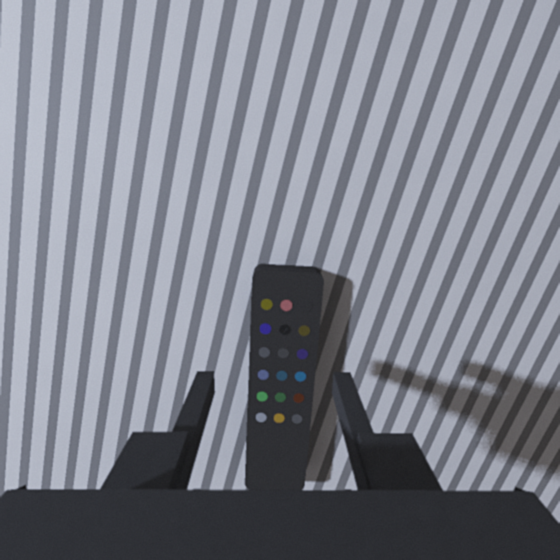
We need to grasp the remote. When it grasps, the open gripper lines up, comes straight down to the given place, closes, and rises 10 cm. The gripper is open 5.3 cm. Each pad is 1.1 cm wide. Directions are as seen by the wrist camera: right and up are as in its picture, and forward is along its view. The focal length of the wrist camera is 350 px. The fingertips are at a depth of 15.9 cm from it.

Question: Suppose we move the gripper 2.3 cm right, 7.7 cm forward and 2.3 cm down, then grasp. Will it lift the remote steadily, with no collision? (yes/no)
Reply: no

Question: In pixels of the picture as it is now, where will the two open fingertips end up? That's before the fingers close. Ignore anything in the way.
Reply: (270, 381) and (349, 382)
